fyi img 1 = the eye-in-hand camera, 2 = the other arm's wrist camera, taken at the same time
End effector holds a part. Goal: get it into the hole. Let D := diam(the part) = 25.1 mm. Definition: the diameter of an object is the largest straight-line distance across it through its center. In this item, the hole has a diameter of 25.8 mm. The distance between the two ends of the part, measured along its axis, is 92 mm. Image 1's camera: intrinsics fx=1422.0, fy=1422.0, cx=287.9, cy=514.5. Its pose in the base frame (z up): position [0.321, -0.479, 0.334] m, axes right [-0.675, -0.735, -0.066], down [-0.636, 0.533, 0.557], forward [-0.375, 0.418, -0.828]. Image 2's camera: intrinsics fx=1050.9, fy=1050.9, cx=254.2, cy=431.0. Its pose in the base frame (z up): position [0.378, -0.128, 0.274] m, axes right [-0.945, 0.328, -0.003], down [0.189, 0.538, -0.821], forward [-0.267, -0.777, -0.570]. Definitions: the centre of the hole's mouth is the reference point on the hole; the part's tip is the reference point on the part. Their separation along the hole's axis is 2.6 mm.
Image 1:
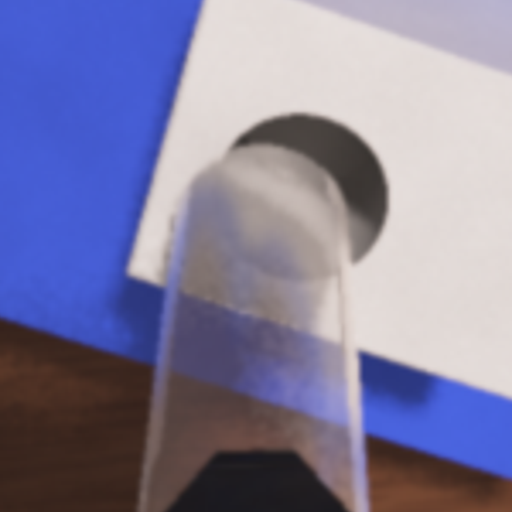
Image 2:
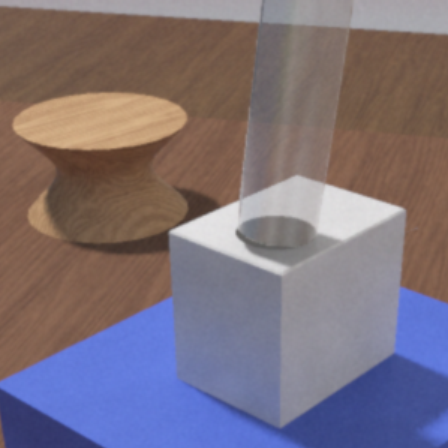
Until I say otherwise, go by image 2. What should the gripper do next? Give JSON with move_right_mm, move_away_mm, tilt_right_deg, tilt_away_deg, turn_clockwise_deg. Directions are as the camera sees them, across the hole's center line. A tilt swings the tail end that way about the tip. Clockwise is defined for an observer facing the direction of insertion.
{"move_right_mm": -0.2, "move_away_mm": 6.1, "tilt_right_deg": -7, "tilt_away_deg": -1, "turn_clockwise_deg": 0}
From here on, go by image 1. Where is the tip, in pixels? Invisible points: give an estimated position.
(261, 222)
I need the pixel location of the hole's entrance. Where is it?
(300, 200)
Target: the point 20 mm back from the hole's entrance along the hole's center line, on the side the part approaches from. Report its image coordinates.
(292, 255)
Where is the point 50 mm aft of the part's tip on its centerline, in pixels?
(256, 424)
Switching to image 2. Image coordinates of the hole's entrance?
(276, 232)
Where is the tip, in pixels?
(276, 232)
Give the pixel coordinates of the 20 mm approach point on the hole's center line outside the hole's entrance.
(276, 171)
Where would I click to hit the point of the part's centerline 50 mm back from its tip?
(298, 67)
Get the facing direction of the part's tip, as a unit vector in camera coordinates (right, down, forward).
[-0.11, 0.83, 0.55]
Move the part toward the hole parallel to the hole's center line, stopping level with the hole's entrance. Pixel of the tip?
(276, 240)
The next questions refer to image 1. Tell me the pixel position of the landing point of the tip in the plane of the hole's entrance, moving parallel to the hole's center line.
(263, 215)
